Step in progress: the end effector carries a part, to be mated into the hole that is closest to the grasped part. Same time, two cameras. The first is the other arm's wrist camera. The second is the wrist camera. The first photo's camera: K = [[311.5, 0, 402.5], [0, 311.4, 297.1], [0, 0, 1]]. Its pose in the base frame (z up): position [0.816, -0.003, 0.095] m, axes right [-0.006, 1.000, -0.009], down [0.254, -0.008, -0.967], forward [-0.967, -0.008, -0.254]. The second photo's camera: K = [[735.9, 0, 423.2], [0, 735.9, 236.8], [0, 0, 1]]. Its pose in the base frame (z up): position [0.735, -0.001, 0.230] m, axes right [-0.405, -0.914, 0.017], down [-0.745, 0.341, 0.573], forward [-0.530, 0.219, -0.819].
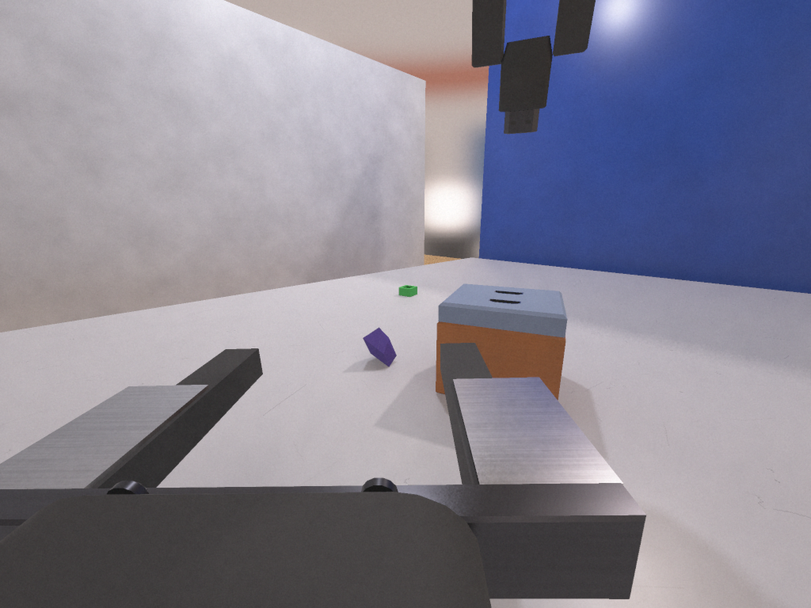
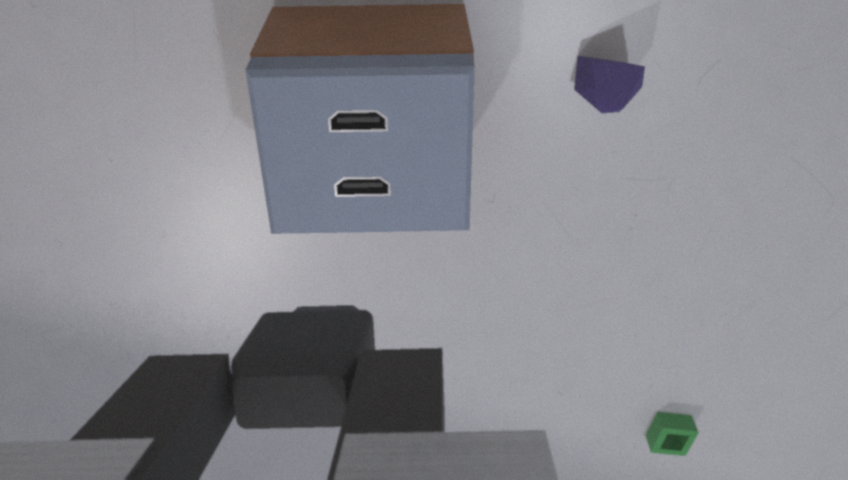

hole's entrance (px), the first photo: (504, 301)
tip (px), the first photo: (520, 132)
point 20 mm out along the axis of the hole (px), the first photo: (507, 262)
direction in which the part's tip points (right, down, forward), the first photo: [0.11, 0.82, 0.56]
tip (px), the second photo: (326, 316)
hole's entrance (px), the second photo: (357, 121)
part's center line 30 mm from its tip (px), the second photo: (293, 394)
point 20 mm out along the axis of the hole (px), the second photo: (353, 157)
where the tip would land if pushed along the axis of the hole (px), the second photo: (353, 121)
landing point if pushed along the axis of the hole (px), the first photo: (506, 301)

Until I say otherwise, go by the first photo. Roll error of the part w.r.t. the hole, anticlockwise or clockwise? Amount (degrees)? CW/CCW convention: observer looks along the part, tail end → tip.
anticlockwise, 2°

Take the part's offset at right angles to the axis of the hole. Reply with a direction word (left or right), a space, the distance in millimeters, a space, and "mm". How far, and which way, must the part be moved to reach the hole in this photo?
left 1.2 mm

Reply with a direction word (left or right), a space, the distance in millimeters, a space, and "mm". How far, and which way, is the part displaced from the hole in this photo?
right 1.2 mm

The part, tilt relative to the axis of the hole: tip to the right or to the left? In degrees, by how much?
left, 1°

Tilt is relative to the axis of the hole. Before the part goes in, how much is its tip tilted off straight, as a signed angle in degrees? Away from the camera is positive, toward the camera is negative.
+20°

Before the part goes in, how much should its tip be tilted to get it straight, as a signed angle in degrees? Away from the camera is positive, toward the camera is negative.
-20°

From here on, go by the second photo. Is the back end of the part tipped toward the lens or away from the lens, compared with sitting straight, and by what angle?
Toward the lens, 20°

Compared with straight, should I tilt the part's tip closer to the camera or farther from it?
Closer to the camera.
